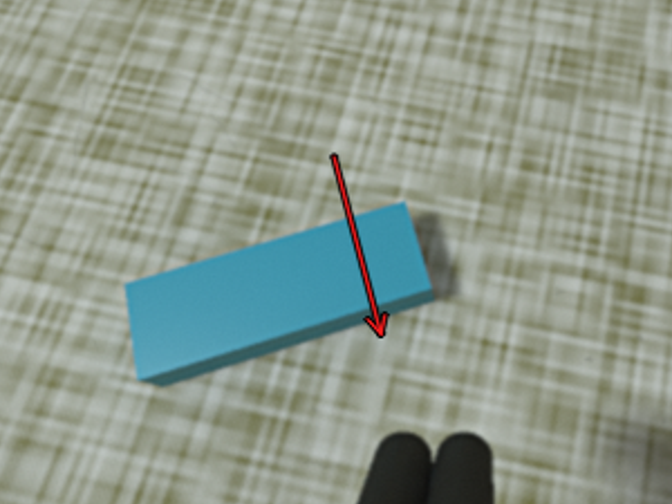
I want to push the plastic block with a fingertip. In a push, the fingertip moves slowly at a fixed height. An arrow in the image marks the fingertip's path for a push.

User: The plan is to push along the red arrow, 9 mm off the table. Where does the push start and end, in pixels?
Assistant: From (334, 156) to (380, 334)

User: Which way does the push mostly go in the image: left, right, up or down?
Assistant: down

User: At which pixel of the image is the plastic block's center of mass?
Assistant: (285, 292)

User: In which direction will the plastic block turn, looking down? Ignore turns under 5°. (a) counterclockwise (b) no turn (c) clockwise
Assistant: c
